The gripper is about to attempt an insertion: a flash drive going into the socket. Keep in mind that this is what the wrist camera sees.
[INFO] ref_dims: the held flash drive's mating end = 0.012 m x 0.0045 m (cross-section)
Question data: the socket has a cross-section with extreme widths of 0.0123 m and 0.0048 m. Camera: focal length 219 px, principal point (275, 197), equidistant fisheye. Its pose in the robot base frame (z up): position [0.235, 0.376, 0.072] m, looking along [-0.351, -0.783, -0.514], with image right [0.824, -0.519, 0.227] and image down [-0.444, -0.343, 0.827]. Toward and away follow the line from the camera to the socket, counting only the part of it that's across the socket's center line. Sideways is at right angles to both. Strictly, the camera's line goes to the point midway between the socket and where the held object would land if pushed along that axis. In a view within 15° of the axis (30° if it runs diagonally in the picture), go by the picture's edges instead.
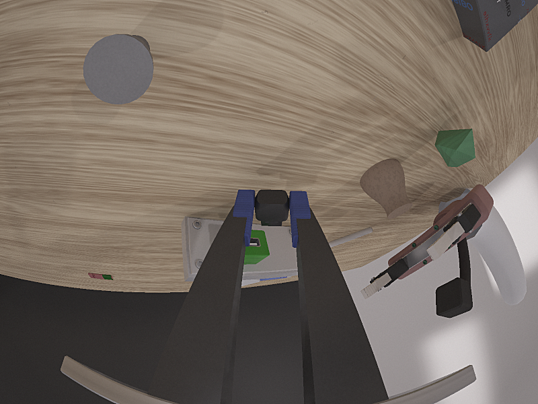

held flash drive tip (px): (271, 222)
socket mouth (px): (250, 242)
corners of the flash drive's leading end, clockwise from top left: (261, 219), (281, 219), (281, 226), (261, 226)
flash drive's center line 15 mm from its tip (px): (271, 210)
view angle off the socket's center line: 38.1°
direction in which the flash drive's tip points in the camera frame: [-0.03, 0.52, 0.85]
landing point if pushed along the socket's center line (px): (259, 233)
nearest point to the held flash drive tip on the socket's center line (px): (262, 231)
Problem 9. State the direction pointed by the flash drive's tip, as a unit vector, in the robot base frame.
[-0.55, -0.83, -0.01]
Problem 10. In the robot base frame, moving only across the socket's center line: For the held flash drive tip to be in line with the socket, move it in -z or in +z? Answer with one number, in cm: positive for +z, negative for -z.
0.63
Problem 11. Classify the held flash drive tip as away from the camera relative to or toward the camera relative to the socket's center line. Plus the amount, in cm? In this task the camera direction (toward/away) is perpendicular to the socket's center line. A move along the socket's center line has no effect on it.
away, 1.00 cm
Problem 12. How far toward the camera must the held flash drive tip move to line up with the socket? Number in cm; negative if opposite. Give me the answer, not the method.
1.00
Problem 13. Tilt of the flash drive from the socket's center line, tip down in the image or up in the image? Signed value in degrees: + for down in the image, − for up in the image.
18.2
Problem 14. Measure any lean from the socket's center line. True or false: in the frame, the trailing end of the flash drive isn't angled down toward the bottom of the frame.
True
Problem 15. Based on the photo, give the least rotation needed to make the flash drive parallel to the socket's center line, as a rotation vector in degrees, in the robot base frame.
[0, 1, -33]
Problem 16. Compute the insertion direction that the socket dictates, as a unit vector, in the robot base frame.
[-0.92, -0.40, 0.00]
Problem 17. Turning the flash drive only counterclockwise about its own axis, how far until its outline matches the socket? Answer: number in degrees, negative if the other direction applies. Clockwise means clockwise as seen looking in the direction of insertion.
13.8
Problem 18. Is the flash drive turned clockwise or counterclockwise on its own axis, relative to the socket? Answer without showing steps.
clockwise
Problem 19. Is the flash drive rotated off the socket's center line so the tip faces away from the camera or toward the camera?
away
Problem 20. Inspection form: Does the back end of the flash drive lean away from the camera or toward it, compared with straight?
The back end leans 28.1° toward the camera.
